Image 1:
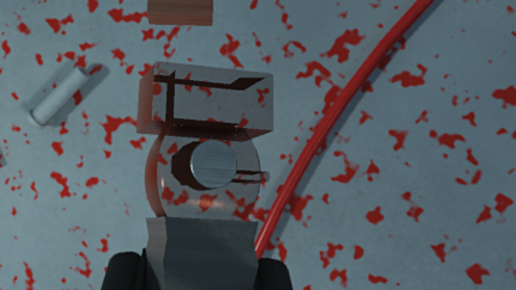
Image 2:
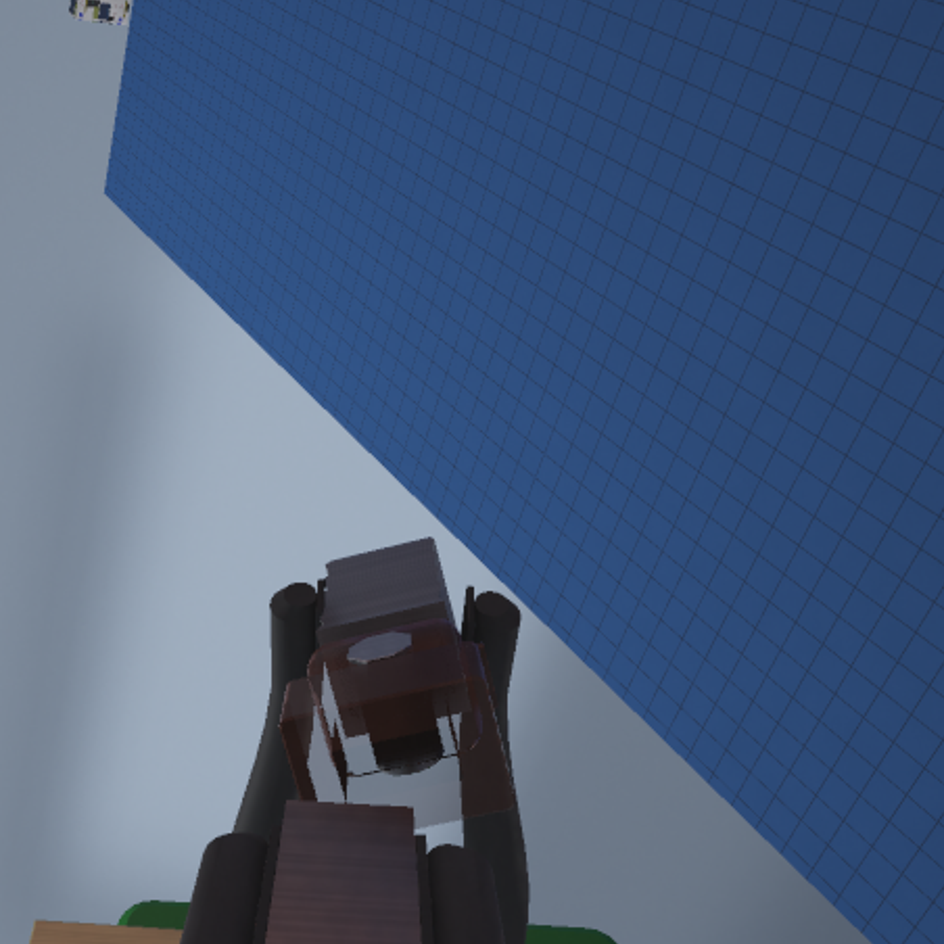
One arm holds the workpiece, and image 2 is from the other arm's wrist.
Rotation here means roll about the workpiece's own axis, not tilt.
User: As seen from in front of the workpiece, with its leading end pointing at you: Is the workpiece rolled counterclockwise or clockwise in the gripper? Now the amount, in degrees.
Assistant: counterclockwise, 17 degrees
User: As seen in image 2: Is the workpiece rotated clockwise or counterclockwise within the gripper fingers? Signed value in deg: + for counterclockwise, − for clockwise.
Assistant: +17
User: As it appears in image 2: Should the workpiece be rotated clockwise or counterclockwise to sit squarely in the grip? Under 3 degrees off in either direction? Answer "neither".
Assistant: clockwise
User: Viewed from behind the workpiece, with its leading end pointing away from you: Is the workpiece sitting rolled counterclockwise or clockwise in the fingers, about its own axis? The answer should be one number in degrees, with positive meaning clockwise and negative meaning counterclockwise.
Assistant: +17
